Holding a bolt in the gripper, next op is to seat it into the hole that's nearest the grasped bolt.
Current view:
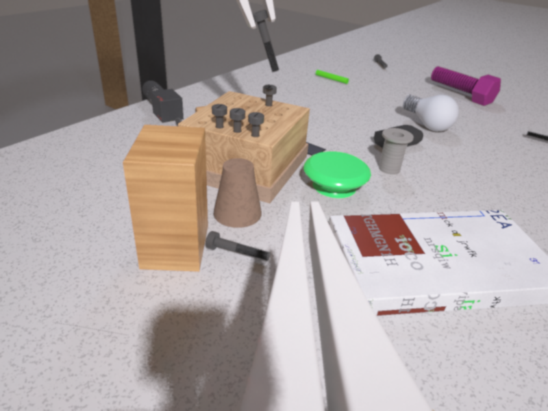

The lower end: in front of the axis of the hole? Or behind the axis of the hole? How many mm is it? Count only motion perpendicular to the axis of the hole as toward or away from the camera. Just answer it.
Behind, 0.9 mm

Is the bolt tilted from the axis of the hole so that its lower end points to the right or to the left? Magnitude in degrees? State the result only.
Right, 21°

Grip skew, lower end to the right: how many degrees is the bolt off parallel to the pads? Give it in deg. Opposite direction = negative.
0
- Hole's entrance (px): (271, 121)
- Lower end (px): (275, 70)
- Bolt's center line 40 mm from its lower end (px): (258, 12)
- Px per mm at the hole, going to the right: 1.3
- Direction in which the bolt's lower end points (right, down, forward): [0.29, 0.82, 0.50]
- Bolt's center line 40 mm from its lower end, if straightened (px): (279, 10)
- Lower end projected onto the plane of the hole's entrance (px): (272, 120)
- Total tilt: 21°
